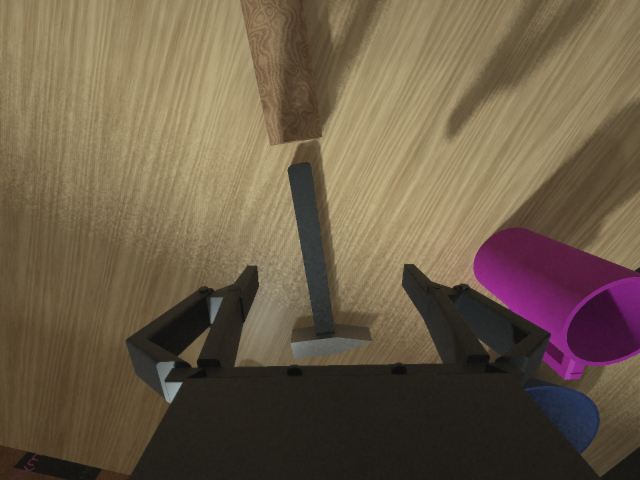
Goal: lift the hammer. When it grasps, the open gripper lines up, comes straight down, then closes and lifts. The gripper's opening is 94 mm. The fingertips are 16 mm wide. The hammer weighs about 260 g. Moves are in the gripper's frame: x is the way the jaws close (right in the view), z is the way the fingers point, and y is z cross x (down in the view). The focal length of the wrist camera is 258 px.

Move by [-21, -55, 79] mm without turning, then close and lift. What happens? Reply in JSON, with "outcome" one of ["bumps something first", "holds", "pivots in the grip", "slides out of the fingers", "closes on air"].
{"outcome": "pivots in the grip"}

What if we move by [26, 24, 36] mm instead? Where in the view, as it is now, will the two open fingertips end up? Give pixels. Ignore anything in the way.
[302, 281] and [417, 280]

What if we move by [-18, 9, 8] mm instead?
[235, 282] and [371, 281]

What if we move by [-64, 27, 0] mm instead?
[166, 313] and [305, 311]

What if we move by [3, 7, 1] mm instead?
[263, 285] and [405, 284]

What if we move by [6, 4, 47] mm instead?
[277, 253] and [390, 252]

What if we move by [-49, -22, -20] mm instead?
[155, 257] and [329, 256]

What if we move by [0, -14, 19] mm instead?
[262, 245] and [396, 244]
